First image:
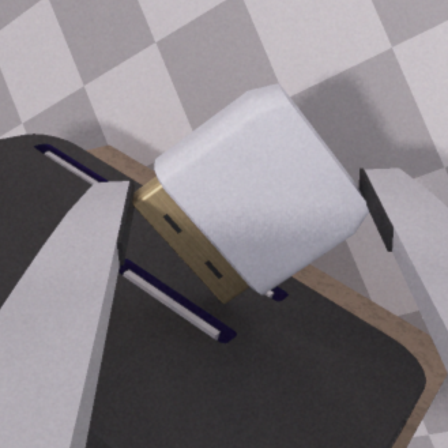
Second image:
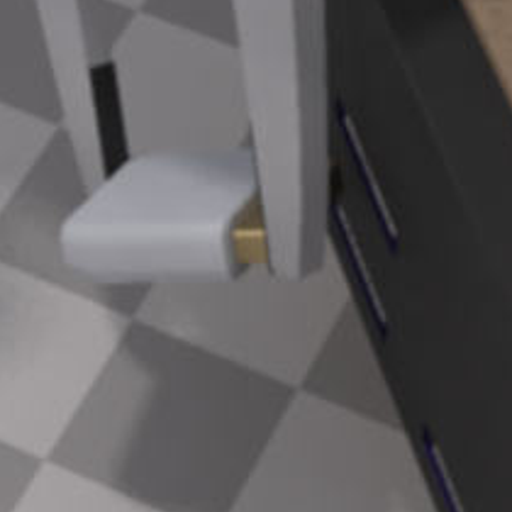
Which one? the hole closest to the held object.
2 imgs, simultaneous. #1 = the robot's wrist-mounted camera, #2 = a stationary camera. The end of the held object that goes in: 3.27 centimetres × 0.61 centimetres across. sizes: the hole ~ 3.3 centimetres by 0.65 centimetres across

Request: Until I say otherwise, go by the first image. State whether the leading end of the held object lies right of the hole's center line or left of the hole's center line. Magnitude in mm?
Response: left, 1.9 mm
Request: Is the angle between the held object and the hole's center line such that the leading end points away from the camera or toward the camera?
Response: toward
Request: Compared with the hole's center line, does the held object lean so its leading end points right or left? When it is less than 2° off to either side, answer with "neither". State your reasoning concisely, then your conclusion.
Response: Leading end at (179, 250)
30 mm back along its center line: (290, 172)
If it were straight, that would be at (221, 128)
The difference has a component of 80.2 px right
At about 4.79 px/mm, that's 80.2 / 4.79 = 16.7 mm
Its tail end leans asin(16.7 / 30) = 34° that way, so its leading end points left
Answer: left
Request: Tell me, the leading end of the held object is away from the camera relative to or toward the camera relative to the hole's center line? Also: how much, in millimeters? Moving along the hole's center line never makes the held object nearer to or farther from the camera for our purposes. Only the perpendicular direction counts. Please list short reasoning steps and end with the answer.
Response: The first image: leading end at (179, 250), hole at (171, 298)
The second image: leading end at (312, 210), hole at (365, 175)
Let g be the gap along the axis, d the offset away from the first image's camera, and s the offset to the right in the first image
s ≈ -1.9 mm
In the first image it looks 10.4 mm out along the axis: 0.84 g + 0.55 d = 10.4
In the second image it looks 3.8 mm across the axis (down is positive): 0.87 d - 0.49 s = 3.8
Solving: g = 10.2 mm, d = 3.3 mm
Answer: away, 3.3 mm
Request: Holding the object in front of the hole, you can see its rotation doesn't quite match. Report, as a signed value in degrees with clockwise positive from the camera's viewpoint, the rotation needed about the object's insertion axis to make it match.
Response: +34 degrees
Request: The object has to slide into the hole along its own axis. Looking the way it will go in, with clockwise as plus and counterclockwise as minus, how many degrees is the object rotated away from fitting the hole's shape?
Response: -34°
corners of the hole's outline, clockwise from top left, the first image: (107, 264), (125, 256), (239, 333), (224, 345)
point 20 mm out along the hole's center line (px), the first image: (198, 221)
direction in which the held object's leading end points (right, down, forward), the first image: [-0.79, 0.58, 0.19]
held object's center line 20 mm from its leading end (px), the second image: (203, 213)
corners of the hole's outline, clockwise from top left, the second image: (336, 90), (398, 240), (395, 263), (334, 113)
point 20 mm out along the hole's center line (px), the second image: (252, 200)
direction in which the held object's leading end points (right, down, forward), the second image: [0.91, -0.04, -0.41]
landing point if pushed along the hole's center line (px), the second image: (370, 197)
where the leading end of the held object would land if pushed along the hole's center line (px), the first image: (166, 287)
